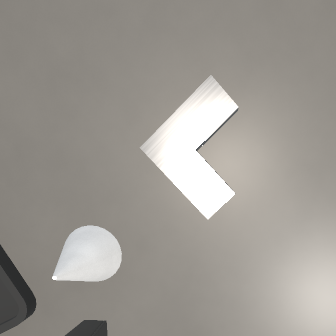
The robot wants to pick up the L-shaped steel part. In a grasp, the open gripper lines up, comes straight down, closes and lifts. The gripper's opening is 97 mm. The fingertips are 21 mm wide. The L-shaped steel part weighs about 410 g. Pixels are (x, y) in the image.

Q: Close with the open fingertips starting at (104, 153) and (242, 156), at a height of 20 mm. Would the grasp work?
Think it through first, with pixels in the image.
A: Way in: clear.
Between the pads: nothing. They close 3 mm short of it.
Answer: No
